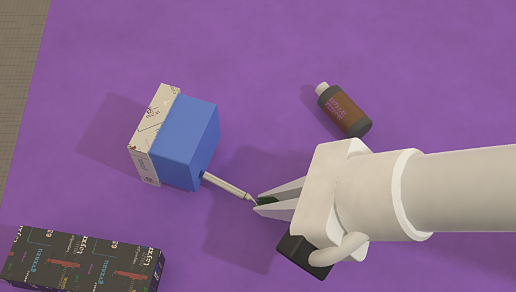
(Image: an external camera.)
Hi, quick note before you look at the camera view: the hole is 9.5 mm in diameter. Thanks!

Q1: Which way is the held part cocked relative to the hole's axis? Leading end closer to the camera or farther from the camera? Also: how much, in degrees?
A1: 4° closer
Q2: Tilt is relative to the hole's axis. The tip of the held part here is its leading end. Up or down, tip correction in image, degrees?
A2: Down 10°
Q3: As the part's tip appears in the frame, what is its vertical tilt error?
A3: Tip tilted up
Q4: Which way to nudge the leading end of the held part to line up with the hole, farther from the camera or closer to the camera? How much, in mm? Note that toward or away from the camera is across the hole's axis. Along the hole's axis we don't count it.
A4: Hard to tell from this view: probably between 17.0 mm closer and 1.0 mm farther. I'd look again from closer, or from another side.
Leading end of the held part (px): [203, 174]
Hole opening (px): [200, 174]
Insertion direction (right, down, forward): [-0.95, -0.29, 0.15]
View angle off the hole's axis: 76°
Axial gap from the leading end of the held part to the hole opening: 2.4 mm
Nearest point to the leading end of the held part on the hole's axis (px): [202, 175]
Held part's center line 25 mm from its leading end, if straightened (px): [226, 181]
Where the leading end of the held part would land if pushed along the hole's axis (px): [201, 173]
